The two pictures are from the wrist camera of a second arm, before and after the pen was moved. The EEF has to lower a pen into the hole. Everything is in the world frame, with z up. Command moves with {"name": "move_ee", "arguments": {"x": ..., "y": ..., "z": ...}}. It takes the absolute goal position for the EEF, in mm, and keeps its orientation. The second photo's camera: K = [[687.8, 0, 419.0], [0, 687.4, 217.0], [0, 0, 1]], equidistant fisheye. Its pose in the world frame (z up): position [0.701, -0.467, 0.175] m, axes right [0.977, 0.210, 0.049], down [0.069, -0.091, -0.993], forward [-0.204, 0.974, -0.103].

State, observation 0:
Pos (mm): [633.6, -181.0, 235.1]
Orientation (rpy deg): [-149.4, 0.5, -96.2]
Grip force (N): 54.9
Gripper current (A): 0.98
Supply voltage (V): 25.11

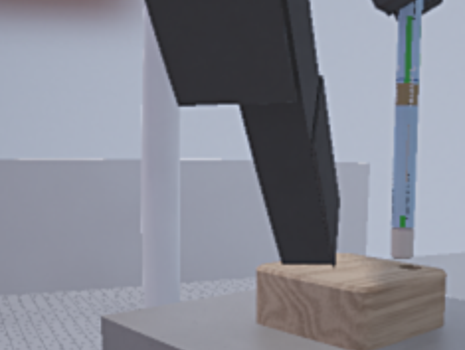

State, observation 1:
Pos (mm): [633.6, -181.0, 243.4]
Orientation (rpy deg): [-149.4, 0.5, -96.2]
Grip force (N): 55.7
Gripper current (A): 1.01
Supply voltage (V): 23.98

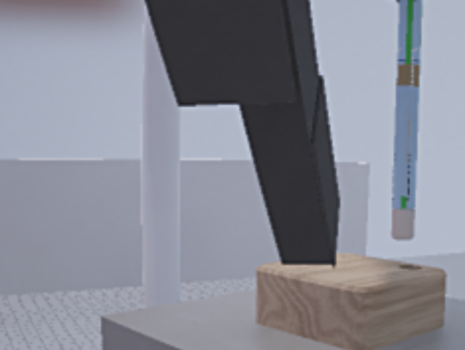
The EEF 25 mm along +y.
{"name": "move_ee", "arguments": {"x": 633.6, "y": -156.0, "z": 243.4}}
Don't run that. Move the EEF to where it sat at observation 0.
{"name": "move_ee", "arguments": {"x": 633.6, "y": -181.0, "z": 235.1}}
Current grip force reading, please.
55.7 N
